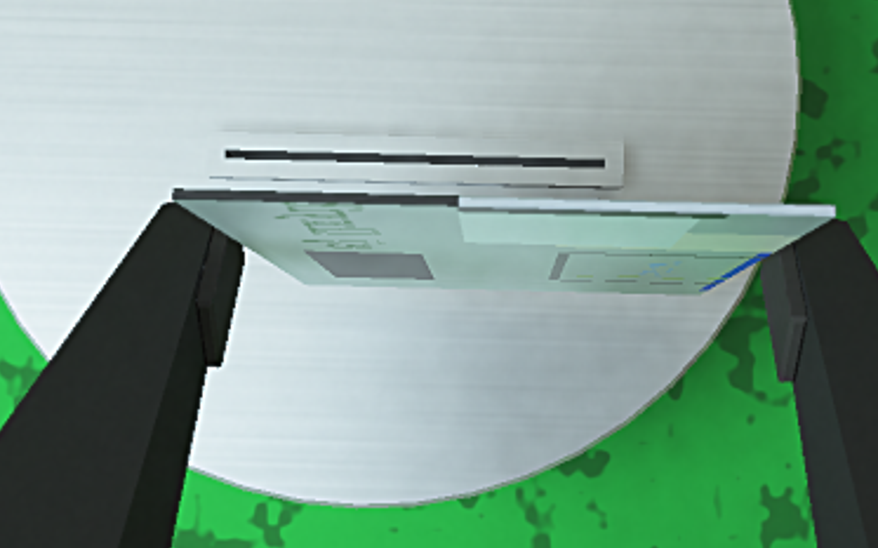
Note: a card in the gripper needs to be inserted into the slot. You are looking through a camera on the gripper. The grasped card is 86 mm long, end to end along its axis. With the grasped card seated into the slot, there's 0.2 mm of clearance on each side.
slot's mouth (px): [414, 159]
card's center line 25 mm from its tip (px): [502, 270]
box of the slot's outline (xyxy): [231, 149, 598, 168]
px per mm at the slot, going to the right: 7.0

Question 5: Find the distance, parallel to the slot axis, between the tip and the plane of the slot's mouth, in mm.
Hard to tell when looking along the axis: roughly 0 to 22 mm. A look from the side would help.
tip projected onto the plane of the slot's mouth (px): [502, 290]

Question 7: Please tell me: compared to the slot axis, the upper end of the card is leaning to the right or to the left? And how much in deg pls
left, 0.1 deg

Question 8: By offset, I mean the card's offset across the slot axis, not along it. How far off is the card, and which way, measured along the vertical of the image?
18.9 mm toward the bottom

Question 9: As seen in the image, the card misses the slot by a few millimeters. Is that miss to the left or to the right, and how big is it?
To the right, 12.5 mm

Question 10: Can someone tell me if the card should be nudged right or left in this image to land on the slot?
It should be nudged left.

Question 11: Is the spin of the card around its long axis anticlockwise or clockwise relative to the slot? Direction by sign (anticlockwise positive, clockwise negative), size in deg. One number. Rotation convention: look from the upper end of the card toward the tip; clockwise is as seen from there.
0.0
